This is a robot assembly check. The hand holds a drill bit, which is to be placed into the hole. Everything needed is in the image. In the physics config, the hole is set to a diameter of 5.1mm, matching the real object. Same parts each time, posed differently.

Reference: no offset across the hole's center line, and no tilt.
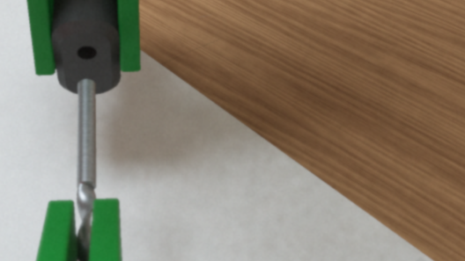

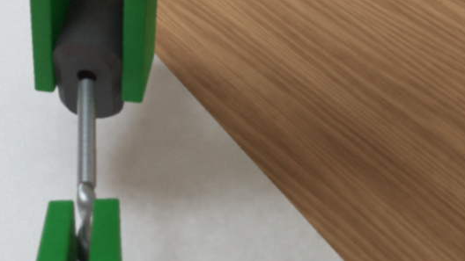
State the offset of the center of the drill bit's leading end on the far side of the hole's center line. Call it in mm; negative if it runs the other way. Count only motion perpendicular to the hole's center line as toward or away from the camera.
1.7
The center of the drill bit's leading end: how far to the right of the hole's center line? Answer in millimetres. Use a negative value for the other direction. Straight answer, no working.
0.5
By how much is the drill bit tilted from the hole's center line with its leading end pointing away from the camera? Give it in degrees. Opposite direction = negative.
3
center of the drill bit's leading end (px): (86,83)

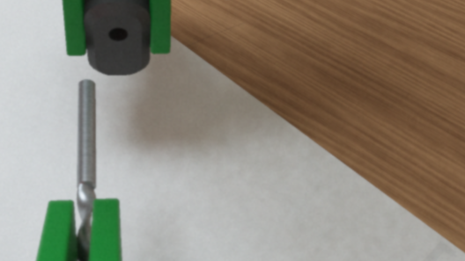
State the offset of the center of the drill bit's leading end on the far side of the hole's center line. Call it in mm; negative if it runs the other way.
0.8
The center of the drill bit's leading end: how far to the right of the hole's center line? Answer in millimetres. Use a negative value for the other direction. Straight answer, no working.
-7.7
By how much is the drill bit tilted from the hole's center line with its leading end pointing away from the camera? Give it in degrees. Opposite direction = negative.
2
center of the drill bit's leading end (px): (86,83)

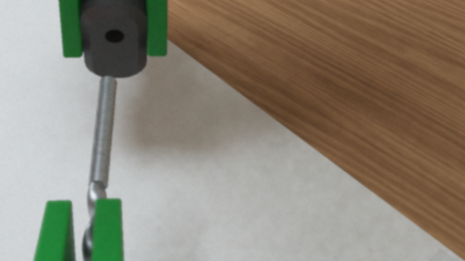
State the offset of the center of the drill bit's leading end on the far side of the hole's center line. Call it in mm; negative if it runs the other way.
-0.3
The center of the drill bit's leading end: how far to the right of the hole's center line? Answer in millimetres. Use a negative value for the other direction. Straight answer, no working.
-1.4
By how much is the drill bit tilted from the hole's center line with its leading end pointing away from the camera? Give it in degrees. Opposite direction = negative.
-1
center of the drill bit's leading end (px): (108,80)

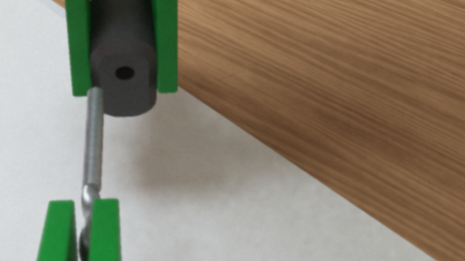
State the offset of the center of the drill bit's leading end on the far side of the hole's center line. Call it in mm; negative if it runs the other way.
-0.3
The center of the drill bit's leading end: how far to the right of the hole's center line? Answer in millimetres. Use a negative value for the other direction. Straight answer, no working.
-7.3
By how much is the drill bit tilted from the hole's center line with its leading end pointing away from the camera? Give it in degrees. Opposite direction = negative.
0
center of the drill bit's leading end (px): (96,92)
